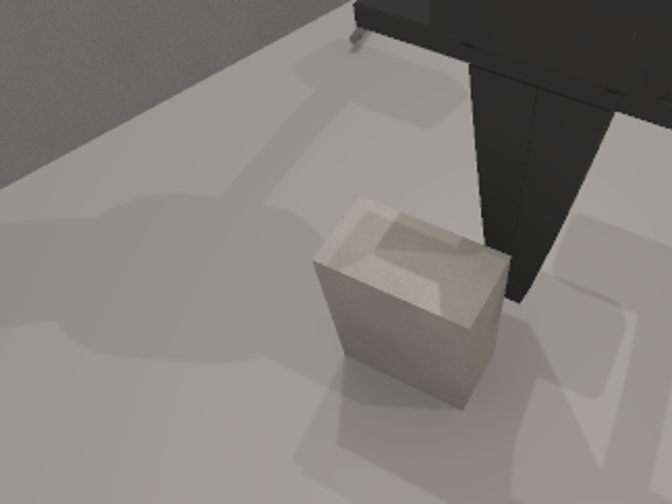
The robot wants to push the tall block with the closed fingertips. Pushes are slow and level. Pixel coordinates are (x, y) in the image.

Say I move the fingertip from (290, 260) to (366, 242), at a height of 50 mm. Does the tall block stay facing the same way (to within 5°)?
No

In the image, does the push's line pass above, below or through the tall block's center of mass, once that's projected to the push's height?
Above it

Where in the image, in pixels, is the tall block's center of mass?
(416, 312)
